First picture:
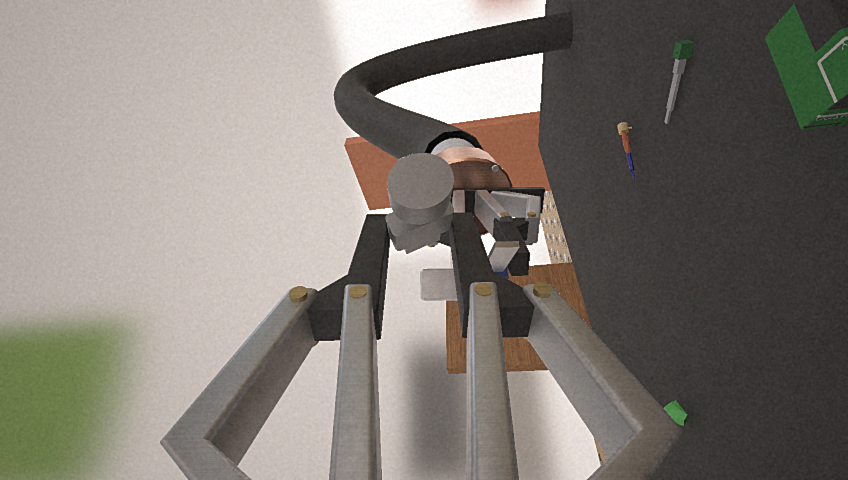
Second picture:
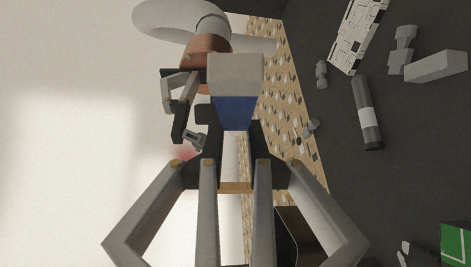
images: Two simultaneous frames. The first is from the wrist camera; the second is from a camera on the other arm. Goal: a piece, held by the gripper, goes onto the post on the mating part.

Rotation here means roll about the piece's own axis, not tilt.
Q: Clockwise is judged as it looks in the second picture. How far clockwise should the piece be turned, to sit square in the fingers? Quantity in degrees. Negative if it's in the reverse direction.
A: -24
